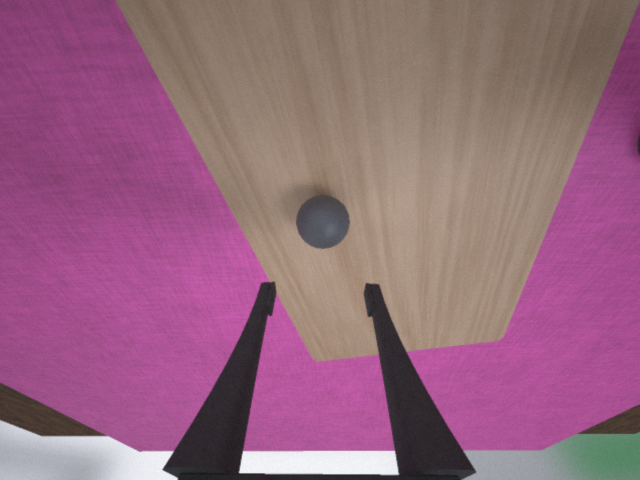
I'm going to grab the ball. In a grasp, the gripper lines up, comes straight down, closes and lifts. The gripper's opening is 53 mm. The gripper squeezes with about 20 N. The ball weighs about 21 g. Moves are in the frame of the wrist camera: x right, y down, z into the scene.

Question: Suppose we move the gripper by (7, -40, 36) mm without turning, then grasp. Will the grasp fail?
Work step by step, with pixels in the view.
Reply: Open fingertips: (293, 223) and (364, 224)
Their height above the table: 24 mm
Way in: clear.
The fingers overlap it by 17 mm from their tips.
Width at the pads: 39 mm
Once gripped, the pads press on it about 10° from head-on.
Weight: about 21 g
Center of mass: (322, 222), 1 mm horizontally from the middle of where it's gripped
The pads can hold that.
Answer: No
